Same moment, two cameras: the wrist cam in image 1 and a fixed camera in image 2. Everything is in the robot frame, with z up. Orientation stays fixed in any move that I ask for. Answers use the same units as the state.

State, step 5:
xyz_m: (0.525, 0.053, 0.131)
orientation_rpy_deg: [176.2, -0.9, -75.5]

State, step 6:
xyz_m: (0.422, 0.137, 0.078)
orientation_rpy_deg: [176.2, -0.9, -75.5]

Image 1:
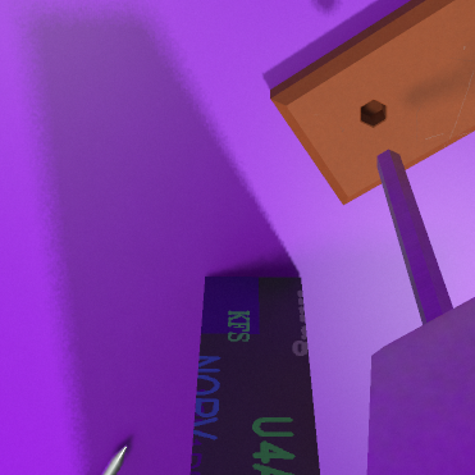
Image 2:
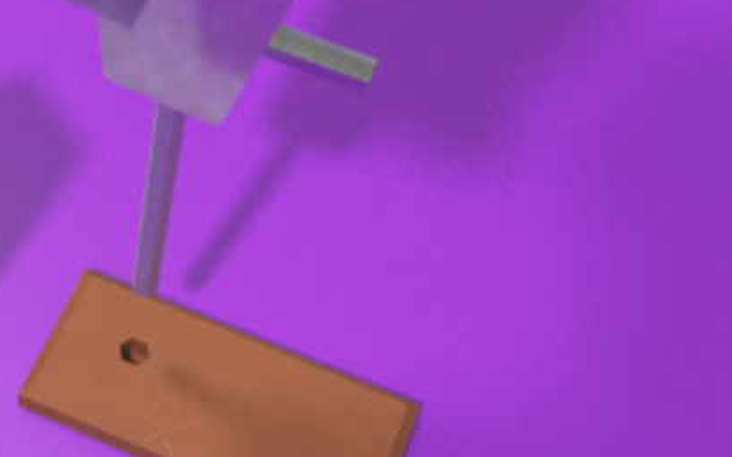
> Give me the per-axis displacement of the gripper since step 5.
(-0.103, 0.084, -0.053)
